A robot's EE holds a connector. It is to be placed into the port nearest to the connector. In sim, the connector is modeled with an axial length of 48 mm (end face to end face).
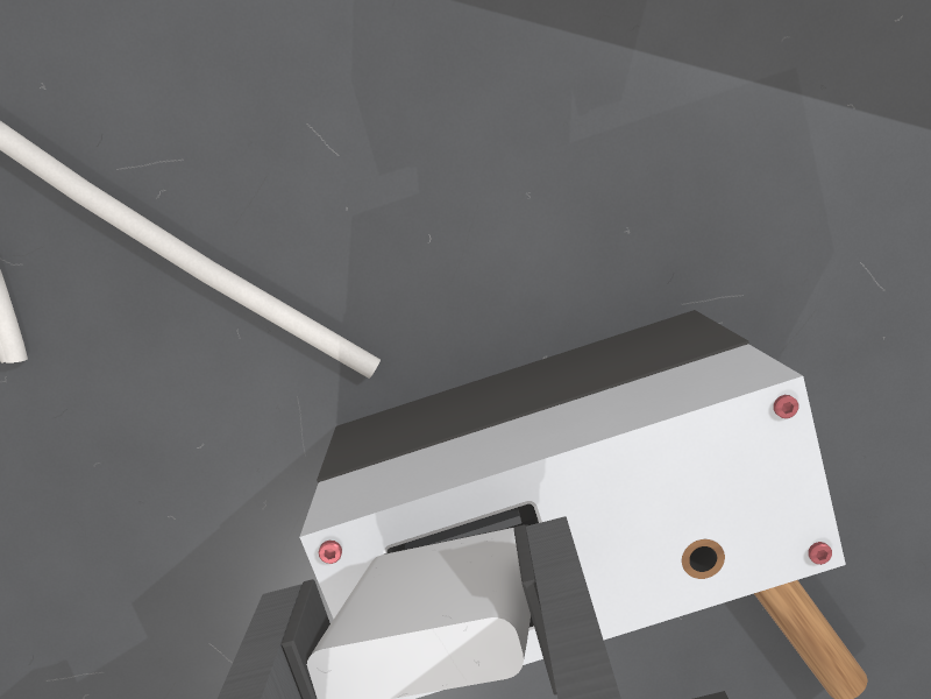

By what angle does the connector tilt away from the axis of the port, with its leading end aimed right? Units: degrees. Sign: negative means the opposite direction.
10
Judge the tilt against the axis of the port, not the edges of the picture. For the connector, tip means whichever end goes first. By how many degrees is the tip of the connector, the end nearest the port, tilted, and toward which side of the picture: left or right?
10° to the right
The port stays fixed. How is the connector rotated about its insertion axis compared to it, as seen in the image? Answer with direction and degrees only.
clockwise 3 degrees
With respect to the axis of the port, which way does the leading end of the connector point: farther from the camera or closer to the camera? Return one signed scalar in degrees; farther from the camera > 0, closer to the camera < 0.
6
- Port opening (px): (463,539)
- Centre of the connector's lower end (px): (457,552)
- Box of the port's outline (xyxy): [385, 502, 541, 575]
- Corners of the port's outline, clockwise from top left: (385,549), (532,502), (541,529), (395,575)
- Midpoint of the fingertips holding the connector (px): (429,602)
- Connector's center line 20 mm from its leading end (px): (441,591)
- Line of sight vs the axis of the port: 27°
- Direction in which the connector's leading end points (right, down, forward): [0.14, -0.14, 0.98]
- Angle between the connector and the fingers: 11°
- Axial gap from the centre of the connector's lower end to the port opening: 5.1 mm
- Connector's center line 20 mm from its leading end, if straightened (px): (460,600)
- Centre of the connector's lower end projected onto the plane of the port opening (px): (456,541)
